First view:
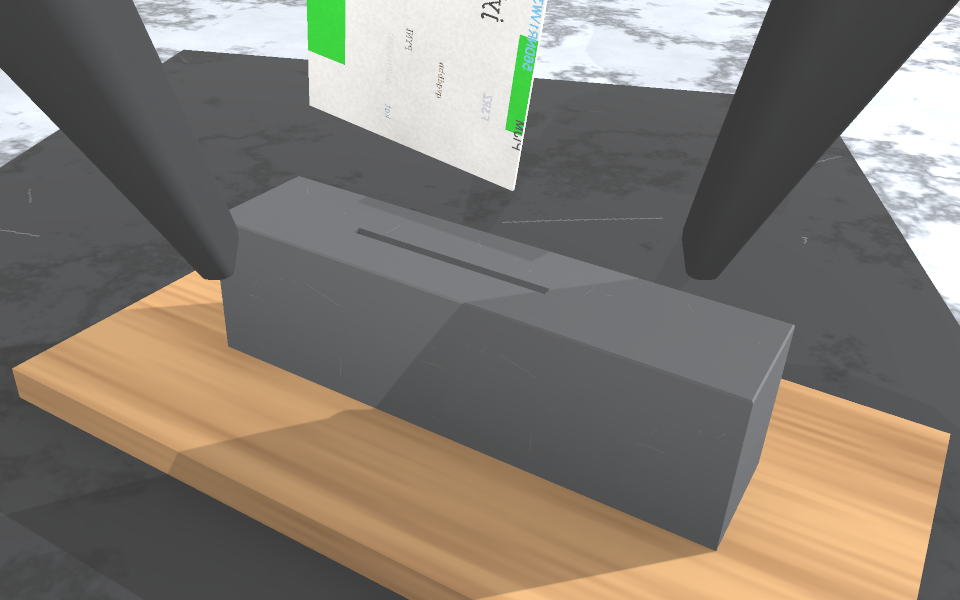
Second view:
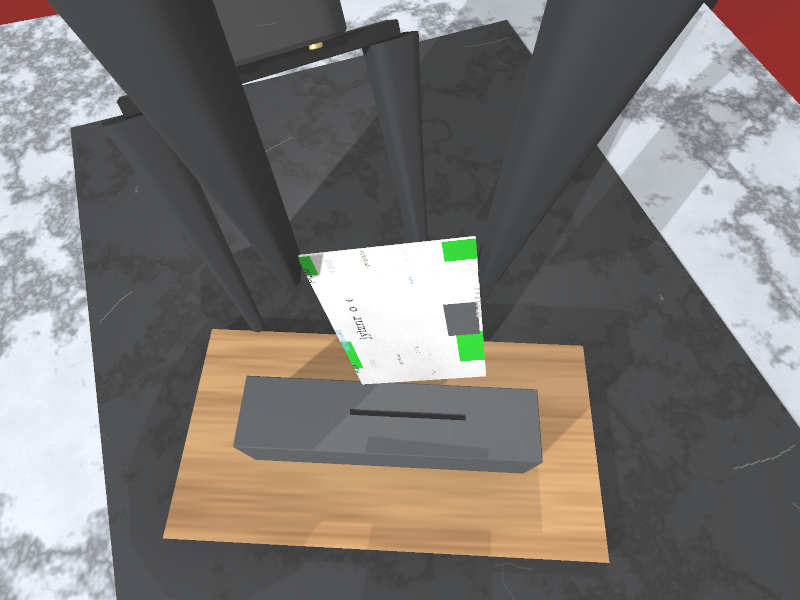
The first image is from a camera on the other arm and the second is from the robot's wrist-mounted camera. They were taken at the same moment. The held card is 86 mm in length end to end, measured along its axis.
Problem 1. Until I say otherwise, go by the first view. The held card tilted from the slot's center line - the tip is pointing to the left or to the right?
Left
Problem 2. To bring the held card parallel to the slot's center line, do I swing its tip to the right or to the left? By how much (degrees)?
Right, 3°
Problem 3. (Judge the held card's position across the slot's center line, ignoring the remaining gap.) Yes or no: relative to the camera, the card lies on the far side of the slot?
No
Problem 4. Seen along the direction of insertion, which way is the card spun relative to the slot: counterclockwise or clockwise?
It's spun counterclockwise.
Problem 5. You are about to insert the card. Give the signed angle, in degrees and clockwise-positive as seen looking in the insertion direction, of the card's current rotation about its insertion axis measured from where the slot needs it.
-3°
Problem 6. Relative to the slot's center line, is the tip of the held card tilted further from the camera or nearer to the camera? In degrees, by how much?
Further, 14°
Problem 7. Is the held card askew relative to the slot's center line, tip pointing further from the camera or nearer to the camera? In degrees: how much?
Further, 14°
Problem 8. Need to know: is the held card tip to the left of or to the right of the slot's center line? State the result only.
Left
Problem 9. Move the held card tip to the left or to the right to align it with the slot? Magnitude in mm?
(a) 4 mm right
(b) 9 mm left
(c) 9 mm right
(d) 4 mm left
c
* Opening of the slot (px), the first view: (446, 259)
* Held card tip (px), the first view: (408, 146)
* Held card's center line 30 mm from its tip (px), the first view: (416, 24)
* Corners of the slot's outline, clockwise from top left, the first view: (352, 232), (359, 227), (550, 288), (544, 294)
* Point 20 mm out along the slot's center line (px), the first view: (448, 184)
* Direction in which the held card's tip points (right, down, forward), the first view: [-0.11, 0.71, 0.70]
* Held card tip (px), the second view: (423, 379)
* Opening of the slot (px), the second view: (407, 414)
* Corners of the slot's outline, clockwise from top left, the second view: (350, 408), (465, 414), (466, 420), (349, 414)
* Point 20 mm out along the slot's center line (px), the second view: (408, 404)
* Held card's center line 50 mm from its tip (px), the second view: (404, 314)
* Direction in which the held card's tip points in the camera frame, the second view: [0.17, 0.59, 0.79]
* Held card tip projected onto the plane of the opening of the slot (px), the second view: (420, 398)
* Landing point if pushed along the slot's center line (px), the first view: (408, 265)
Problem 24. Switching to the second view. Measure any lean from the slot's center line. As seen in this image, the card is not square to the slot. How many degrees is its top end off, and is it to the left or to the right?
10 degrees, to the left
